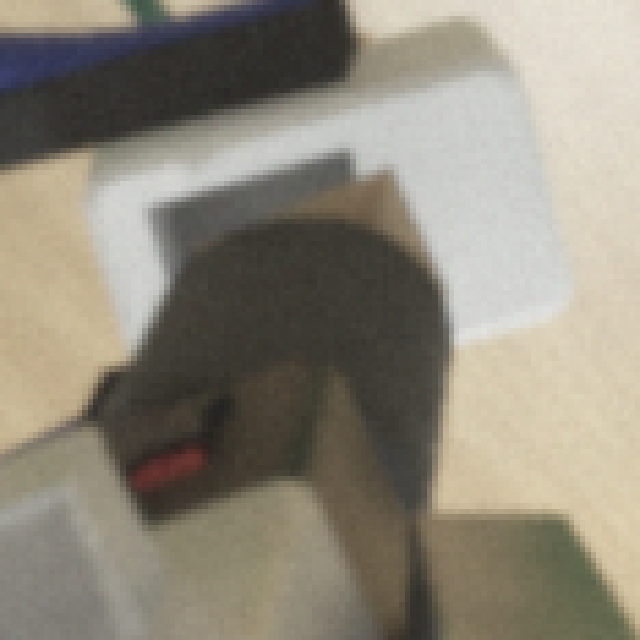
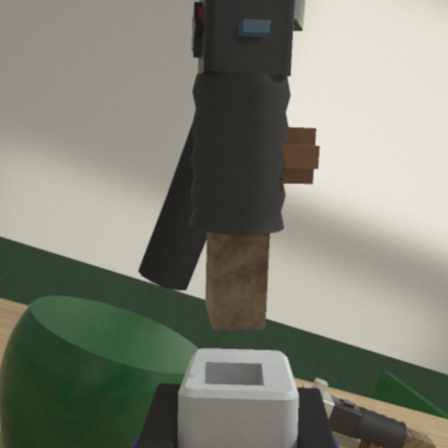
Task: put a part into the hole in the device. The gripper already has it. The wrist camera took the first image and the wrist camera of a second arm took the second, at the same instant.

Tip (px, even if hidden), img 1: (325, 264)
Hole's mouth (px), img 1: (267, 248)
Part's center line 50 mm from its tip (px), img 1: (251, 499)
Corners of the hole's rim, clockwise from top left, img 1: (142, 207), (350, 146), (390, 288), (186, 347)
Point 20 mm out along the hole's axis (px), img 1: (274, 309)
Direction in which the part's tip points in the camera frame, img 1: [0.17, -0.37, 0.91]
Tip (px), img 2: (233, 317)
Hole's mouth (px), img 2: (232, 373)
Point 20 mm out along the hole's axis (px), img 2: (235, 286)
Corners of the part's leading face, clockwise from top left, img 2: (206, 306), (251, 306), (263, 329), (213, 329)
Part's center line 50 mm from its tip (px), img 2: (241, 98)
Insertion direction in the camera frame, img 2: [-0.03, 1.00, 0.06]
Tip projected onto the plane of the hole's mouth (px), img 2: (232, 367)
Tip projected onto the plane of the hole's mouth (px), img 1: (317, 230)
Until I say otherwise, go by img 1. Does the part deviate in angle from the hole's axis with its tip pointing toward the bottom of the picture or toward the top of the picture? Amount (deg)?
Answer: Up, 3 degrees
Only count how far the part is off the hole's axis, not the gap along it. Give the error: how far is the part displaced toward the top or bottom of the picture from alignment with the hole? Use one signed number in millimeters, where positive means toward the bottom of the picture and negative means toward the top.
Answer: -1.7 mm
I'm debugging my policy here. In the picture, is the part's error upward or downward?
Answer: Upward
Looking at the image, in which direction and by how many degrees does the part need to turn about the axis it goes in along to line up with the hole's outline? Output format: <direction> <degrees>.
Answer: clockwise 9
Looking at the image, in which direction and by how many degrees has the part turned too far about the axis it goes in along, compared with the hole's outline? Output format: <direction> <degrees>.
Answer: counterclockwise 9
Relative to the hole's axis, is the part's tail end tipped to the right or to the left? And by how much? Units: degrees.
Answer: Left, 8 degrees
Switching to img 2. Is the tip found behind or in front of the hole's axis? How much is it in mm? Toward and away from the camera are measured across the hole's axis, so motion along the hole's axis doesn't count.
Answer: Behind, 4.8 mm
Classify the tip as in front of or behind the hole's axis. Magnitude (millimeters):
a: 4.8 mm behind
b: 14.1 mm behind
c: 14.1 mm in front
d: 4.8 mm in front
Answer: a
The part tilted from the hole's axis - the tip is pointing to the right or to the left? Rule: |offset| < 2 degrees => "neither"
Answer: neither
